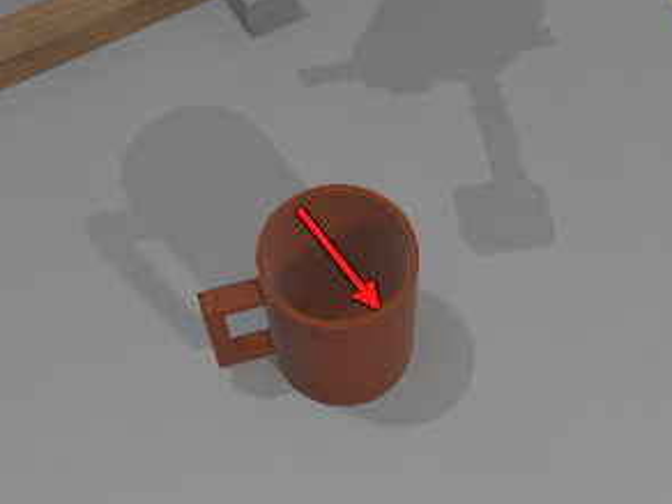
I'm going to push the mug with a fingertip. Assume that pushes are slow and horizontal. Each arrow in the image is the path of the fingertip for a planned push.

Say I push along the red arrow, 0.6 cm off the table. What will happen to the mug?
It slides, and turns clockwise by about 25° (seen from above).
